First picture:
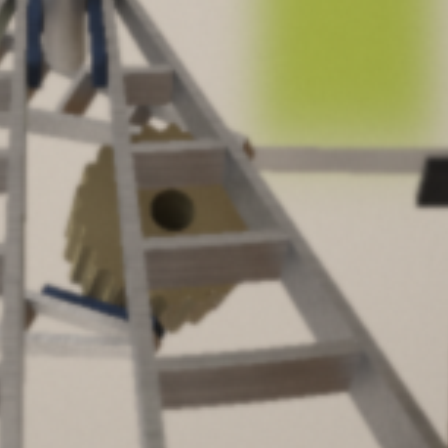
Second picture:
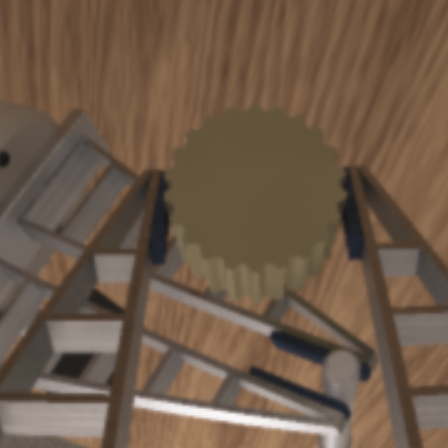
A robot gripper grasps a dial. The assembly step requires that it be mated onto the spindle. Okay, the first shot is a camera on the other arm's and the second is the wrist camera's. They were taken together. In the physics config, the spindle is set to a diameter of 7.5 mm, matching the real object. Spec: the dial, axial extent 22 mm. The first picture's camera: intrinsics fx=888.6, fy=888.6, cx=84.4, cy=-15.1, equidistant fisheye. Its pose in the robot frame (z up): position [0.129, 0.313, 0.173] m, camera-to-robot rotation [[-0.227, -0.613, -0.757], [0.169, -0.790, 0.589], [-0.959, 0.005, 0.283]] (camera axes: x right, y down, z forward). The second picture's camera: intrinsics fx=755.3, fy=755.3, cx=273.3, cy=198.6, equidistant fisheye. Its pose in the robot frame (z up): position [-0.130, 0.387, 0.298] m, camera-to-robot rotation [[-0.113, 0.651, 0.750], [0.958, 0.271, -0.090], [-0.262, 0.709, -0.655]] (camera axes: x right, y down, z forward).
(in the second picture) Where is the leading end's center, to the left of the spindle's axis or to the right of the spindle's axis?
Left
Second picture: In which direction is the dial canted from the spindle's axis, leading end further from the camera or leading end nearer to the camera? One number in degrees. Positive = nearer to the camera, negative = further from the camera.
-9
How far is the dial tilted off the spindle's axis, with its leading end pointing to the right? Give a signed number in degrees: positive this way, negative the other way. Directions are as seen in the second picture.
-4
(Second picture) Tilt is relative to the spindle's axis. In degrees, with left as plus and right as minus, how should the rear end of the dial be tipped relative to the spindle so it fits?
+4°
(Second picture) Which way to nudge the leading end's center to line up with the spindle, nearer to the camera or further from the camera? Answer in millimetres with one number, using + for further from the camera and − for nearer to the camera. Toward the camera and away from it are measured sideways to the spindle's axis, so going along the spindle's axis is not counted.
-29.3
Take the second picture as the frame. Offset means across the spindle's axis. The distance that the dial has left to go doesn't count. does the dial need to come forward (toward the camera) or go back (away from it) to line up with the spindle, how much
forward, 29.3 mm
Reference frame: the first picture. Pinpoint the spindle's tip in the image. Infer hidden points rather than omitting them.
[66, 57]
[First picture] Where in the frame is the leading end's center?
[172, 210]
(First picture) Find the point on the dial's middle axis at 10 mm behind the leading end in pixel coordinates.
[162, 230]
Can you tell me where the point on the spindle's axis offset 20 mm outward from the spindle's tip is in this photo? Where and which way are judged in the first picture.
[67, 121]
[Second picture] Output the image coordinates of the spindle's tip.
[341, 365]
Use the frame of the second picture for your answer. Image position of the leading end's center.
[255, 225]
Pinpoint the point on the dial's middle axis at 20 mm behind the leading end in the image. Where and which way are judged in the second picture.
[255, 187]
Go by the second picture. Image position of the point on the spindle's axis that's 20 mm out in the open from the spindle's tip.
[344, 328]
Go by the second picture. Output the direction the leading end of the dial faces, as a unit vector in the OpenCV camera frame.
[-0.01, 0.38, 0.93]
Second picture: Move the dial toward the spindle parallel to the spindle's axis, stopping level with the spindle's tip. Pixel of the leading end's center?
[258, 240]
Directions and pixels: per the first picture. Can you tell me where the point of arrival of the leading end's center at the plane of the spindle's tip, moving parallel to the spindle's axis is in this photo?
[176, 189]
